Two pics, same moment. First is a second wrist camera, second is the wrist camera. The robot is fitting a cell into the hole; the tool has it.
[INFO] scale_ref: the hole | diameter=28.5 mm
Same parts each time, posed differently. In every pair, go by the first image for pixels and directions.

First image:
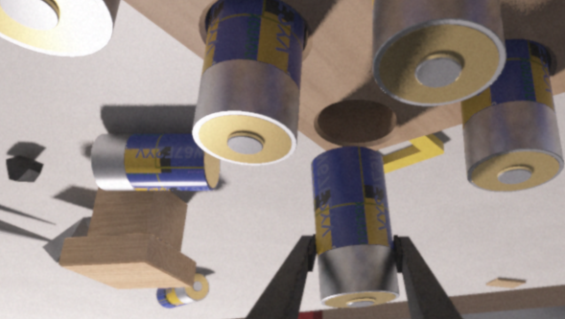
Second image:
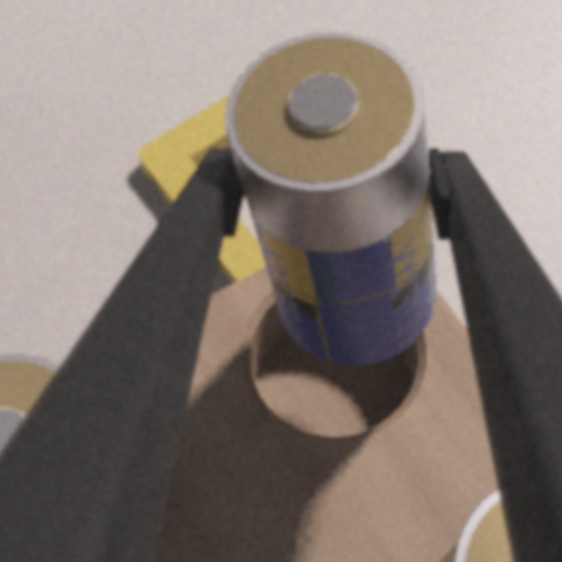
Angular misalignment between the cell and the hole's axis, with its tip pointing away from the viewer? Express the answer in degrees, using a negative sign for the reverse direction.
-2

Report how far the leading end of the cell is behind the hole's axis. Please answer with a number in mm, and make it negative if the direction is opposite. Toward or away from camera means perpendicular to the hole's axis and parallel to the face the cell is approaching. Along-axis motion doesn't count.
5.0

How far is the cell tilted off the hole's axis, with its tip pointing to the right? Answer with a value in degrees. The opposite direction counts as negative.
-6

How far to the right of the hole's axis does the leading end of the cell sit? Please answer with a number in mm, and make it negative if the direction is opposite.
-3.5

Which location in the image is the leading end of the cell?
(346, 162)

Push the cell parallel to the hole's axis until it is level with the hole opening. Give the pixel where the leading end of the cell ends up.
(347, 133)

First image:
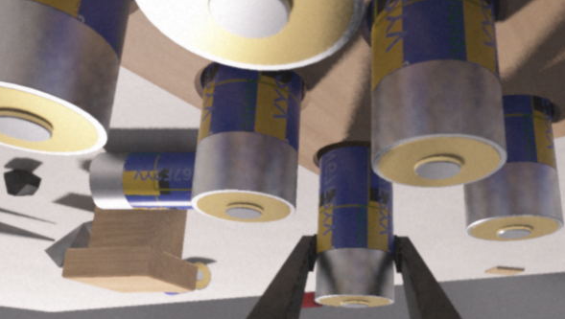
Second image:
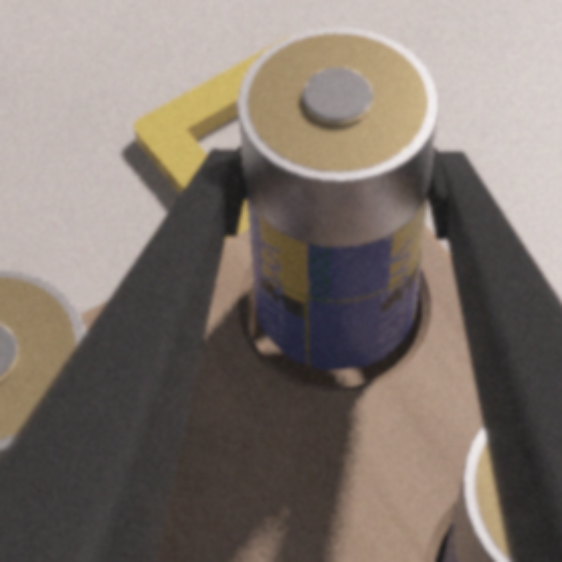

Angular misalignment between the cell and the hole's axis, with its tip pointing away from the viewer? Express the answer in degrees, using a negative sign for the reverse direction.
0

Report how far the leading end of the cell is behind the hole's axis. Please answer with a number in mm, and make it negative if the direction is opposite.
0.6

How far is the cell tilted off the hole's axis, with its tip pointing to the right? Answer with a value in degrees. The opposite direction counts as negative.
0

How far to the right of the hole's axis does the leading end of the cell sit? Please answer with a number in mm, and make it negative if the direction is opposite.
-0.1

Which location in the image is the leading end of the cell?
(356, 161)

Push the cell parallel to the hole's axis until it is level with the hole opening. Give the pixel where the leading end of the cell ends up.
(356, 161)
